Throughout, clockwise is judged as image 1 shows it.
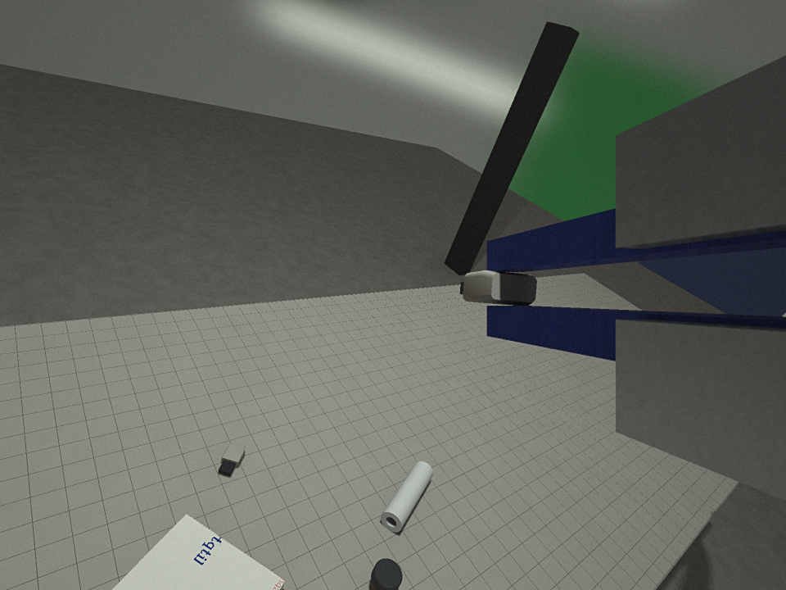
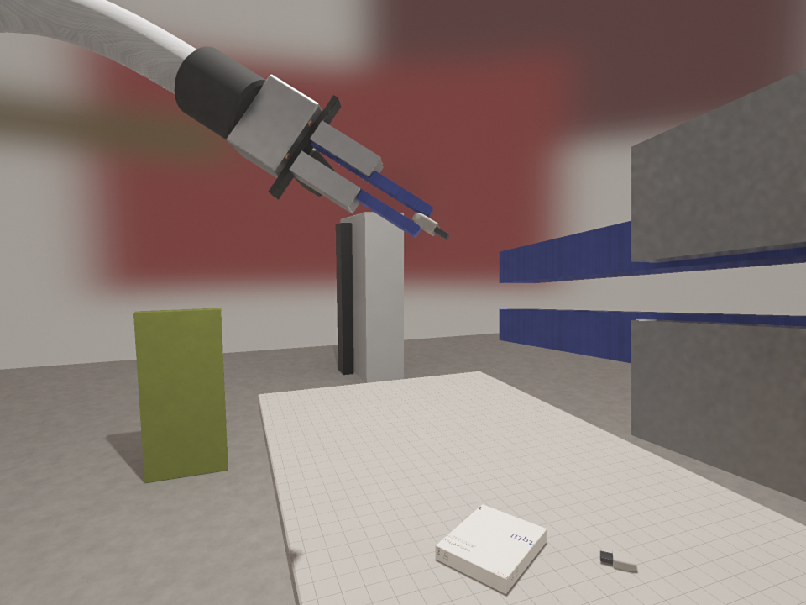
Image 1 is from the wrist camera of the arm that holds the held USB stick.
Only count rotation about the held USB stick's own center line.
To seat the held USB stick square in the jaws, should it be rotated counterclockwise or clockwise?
Counterclockwise
